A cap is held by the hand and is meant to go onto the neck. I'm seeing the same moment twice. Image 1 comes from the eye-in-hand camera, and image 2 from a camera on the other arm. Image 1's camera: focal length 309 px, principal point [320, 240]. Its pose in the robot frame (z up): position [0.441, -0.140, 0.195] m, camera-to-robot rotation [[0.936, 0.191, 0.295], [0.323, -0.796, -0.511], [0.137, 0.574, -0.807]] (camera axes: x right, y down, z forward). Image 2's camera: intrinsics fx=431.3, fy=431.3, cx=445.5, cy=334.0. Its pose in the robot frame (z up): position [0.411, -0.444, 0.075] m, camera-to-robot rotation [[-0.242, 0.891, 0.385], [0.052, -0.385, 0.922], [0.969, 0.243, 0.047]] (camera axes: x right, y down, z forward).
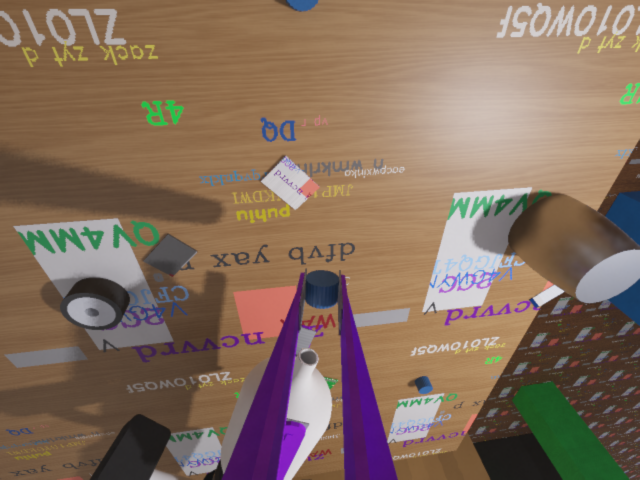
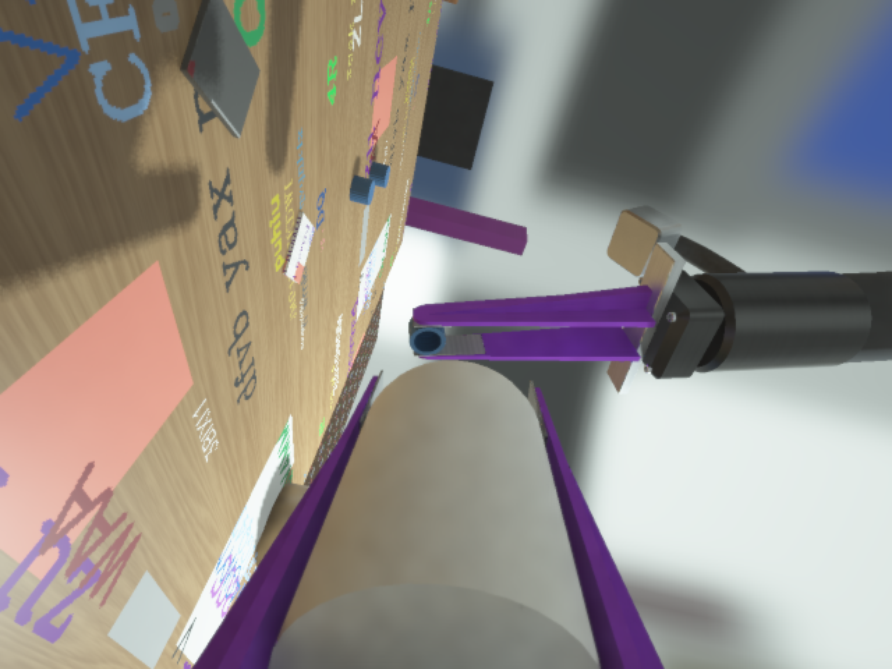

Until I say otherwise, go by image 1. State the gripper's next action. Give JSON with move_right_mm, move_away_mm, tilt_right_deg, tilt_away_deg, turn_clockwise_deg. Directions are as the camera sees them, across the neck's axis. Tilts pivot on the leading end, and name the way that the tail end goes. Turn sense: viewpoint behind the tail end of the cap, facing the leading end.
{"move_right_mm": 7.5, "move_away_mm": -13.6, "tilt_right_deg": 19, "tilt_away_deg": -5, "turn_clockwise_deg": 0}
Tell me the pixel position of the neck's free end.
[308, 356]
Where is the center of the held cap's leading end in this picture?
[321, 299]
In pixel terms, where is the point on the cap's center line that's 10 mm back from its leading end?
[322, 283]
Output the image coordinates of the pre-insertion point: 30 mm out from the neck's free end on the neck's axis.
[326, 321]
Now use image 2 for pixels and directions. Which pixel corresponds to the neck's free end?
[456, 379]
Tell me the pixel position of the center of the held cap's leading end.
[427, 341]
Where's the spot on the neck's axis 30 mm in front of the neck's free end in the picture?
[458, 349]
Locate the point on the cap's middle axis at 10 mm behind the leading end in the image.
[426, 328]
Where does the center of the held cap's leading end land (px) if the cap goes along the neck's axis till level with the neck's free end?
[421, 369]
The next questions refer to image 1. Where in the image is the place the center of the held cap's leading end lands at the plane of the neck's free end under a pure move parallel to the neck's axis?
[305, 333]
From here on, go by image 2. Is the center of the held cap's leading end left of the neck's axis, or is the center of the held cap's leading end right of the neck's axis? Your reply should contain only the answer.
left
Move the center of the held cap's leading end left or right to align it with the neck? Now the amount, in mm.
right, 15.3 mm
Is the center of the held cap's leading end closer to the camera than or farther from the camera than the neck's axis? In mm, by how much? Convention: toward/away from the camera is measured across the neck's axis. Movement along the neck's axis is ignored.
closer, 2.0 mm
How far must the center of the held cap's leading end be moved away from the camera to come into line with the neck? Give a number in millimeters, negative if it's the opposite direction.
2.0
